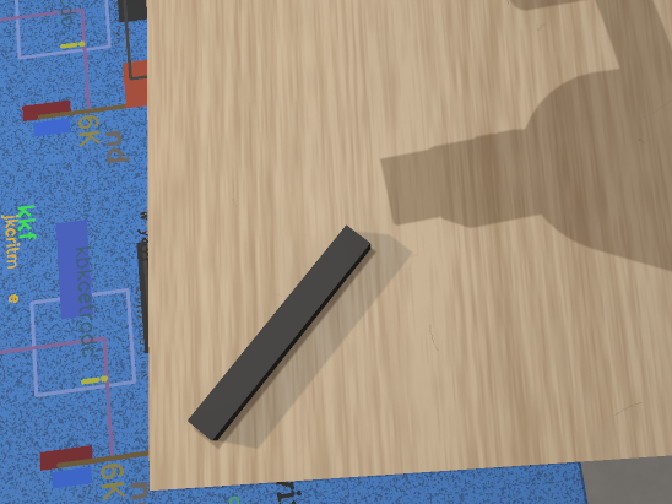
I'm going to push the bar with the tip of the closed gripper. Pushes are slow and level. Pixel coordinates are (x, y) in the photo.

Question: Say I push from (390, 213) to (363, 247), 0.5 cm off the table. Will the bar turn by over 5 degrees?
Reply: No
